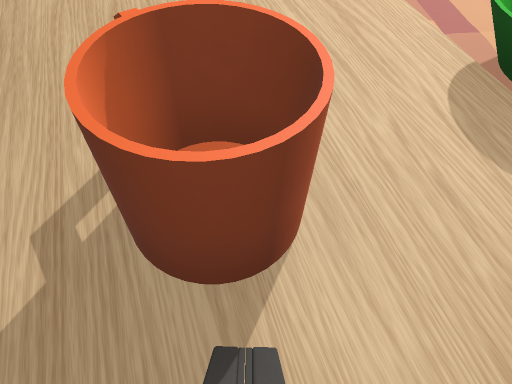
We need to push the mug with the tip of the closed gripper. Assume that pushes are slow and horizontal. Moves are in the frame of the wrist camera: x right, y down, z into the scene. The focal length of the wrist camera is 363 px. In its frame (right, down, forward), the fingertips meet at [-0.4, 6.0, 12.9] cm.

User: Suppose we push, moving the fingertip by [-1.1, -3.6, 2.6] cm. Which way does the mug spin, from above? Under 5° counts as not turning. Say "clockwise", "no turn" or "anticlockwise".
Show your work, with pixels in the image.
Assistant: The push goes from [245, 360] to [221, 248].
In the image, it goes mostly up.
The center of mass is at [205, 151]. Projected to the push's height, it's at [209, 183].
The push's line passes through the center of mass.
Pushing up, through the center of mass, slides it with almost no turn.
Answer: no turn

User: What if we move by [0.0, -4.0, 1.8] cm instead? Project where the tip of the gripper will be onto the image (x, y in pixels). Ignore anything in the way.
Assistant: [246, 242]

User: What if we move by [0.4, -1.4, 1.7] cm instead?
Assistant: [256, 304]

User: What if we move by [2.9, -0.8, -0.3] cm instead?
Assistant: [328, 342]
